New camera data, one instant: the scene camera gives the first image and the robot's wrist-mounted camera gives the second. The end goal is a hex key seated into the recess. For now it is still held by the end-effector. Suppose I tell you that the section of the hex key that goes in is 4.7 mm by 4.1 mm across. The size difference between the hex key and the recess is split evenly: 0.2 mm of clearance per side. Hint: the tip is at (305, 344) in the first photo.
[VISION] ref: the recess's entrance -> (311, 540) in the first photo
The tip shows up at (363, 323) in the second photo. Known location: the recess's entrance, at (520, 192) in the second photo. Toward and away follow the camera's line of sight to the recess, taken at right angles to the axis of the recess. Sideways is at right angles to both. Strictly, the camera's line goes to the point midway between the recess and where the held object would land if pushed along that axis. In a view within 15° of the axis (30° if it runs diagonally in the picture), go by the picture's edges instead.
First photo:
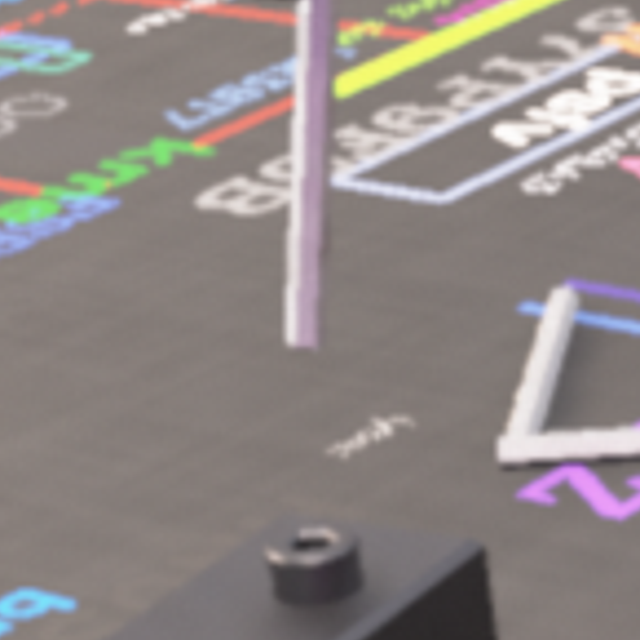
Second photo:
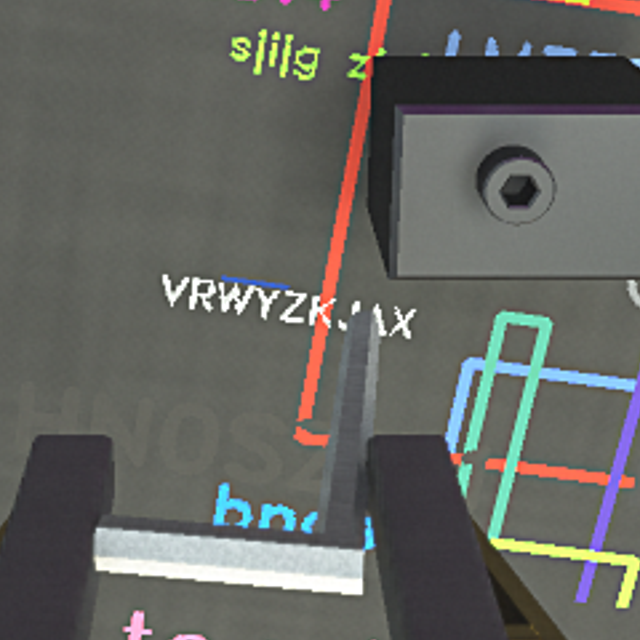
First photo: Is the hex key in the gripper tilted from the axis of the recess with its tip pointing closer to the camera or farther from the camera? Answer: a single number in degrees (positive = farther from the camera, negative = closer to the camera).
-2

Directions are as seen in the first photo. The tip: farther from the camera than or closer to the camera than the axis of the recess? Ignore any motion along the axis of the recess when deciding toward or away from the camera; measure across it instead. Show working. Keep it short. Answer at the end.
The first photo: tip at (305, 344), recess at (311, 540)
The second photo: tip at (363, 323), recess at (520, 192)
Let g be the gap along the axis, d the offset away from the first photo's camera, and s the offset to the right in the first photo
s ≈ 2.8 mm
In the first photo it looks 22.6 mm out along the axis: 0.92 g + 0.39 d = 22.6
In the second photo it looks -27.9 mm across the axis (right is positive): -1.0 d - 0.04 s = -27.9
Solving: g = 12.8 mm, d = 27.8 mm
So: Farther

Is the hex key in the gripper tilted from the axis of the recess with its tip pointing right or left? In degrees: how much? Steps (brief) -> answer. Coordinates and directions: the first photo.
Tip at (305, 344)
30 mm back along its center line: (316, 90)
If it were straight, that would be at (268, 95)
The difference has a component of 48.3 px right
At about 8.76 px/mm, that's 48.3 / 8.76 = 5.5 mm
Its rear end leans asin(5.5 / 30) = 11° that way, so its tip points left
So: Left, 11°

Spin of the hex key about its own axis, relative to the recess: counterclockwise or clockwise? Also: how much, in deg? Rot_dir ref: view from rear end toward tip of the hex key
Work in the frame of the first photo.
0°
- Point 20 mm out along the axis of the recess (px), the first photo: (285, 373)
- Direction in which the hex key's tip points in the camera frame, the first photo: [-0.06, 0.91, 0.41]
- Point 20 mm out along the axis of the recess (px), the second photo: (556, 246)
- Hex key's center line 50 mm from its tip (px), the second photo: (343, 502)
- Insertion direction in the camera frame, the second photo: [0.00, -0.28, 0.96]
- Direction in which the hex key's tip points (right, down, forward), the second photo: [0.15, -0.16, 0.98]
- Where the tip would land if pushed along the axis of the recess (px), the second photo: (354, 284)
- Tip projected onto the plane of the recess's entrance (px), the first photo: (321, 446)
